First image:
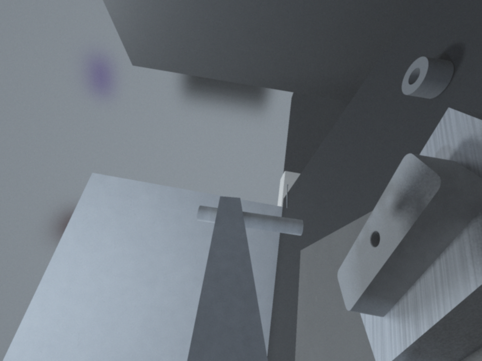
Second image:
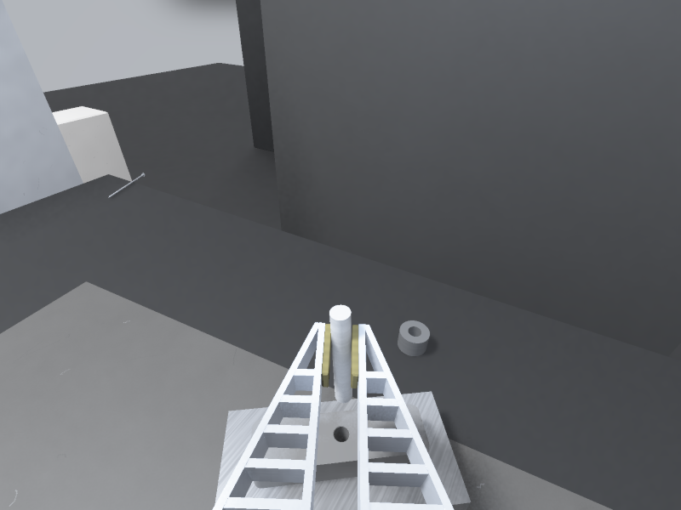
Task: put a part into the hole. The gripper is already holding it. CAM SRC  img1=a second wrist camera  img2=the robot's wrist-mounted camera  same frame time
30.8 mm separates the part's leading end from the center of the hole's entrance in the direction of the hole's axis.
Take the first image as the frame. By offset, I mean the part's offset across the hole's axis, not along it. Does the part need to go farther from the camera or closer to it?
Farther from the camera, by 1 mm.
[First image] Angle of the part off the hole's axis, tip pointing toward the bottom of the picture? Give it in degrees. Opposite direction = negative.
-2
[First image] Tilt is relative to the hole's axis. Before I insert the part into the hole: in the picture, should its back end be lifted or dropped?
Lifted
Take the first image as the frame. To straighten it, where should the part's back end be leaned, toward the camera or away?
It should be leaned toward the camera.
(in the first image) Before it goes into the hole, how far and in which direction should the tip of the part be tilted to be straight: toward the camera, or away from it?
2° away from the camera
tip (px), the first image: [301, 227]
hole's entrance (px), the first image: [374, 238]
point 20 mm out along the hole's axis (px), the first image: [326, 230]
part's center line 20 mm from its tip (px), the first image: [253, 220]
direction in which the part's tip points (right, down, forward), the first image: [0.99, 0.13, -0.05]
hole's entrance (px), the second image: [341, 433]
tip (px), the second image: [343, 395]
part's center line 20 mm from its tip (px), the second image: [342, 361]
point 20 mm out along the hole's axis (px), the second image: [342, 408]
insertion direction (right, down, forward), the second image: [-0.03, 0.80, 0.60]
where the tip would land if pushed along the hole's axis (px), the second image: [341, 436]
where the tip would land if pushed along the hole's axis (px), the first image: [375, 241]
